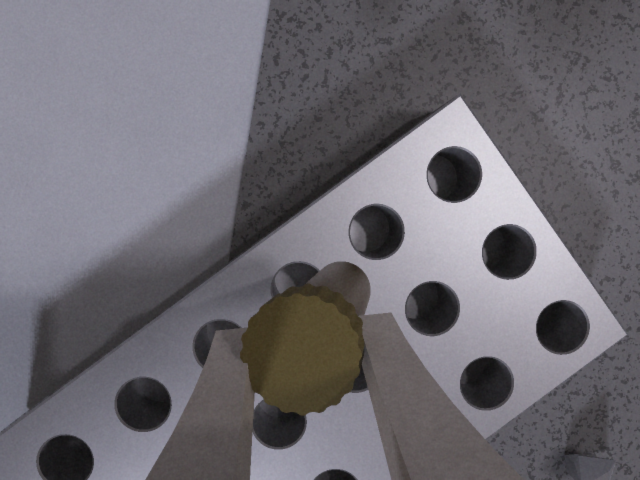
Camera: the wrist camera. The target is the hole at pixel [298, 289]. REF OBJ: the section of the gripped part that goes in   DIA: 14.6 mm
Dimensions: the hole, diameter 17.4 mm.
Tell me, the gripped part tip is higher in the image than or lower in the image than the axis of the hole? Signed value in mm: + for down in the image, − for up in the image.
-6.3
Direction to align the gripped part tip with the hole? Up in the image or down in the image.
Down
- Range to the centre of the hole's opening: 19.3 cm
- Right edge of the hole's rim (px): (325,289)
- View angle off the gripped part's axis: 11°
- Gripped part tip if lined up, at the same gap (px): (300,314)
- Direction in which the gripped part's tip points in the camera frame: [0.14, -0.07, 0.99]
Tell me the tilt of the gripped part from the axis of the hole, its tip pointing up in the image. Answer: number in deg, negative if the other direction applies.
1
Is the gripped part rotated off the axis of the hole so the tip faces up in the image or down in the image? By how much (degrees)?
Up, 1°
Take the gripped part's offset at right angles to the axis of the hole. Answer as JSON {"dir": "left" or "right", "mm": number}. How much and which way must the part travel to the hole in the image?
{"dir": "left", "mm": 10.5}
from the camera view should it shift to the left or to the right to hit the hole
to the left
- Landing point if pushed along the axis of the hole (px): (330,270)
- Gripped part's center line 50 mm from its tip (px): (312,335)
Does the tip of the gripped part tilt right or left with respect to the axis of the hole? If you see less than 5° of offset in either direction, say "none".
Right
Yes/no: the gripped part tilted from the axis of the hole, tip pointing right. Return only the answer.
Yes
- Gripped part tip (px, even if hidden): (342,289)
